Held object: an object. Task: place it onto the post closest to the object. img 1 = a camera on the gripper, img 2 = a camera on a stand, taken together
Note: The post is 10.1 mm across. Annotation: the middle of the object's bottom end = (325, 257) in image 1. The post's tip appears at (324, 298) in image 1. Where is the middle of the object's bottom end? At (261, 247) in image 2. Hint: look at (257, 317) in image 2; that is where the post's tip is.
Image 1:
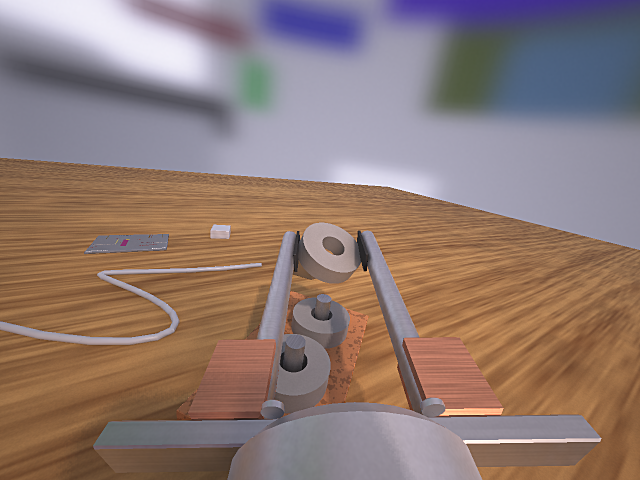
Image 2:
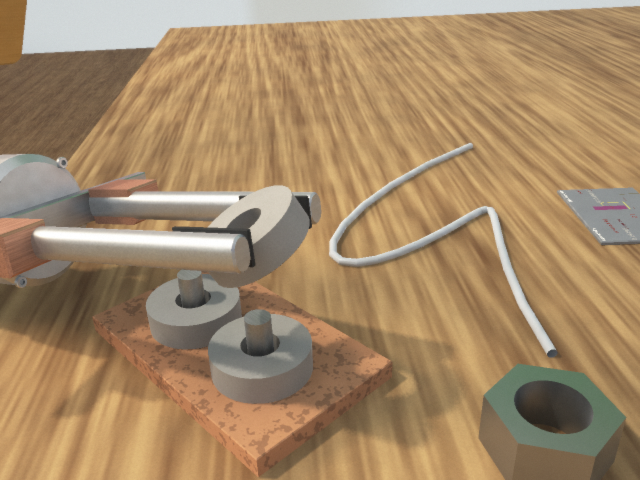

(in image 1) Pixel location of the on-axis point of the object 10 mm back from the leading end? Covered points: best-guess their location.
(332, 247)
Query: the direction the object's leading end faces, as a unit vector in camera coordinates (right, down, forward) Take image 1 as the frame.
[-0.38, 0.65, 0.65]
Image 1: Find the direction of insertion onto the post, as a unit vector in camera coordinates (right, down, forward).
[-0.14, 0.93, 0.33]
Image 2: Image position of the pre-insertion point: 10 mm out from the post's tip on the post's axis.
(255, 294)
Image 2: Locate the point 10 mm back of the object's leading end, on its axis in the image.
(246, 226)
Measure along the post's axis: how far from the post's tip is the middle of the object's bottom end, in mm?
29 mm
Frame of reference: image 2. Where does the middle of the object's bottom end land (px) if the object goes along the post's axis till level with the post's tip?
(267, 314)
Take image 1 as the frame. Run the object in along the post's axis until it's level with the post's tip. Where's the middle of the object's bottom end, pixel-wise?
(319, 295)
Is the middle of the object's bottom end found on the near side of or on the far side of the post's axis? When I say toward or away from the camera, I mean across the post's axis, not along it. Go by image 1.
far side
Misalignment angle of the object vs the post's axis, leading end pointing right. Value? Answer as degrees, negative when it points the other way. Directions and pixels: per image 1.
-17
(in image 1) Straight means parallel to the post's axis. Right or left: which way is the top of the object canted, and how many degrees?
Right, 17 degrees
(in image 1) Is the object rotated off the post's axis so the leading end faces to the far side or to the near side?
far side
